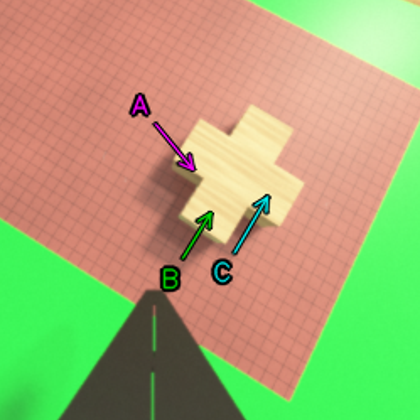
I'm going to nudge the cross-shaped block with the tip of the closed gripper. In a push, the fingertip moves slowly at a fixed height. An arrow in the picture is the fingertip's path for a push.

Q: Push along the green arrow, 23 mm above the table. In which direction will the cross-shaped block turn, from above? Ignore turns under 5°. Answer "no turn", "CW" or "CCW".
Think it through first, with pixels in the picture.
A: The push goes from [182, 258] to [210, 213].
In the picture, it goes mostly up.
The center of mass is at [232, 175].
The push's line passes through the center of mass.
Pushing up, through the center of mass, slides it with almost no turn.
Answer: no turn
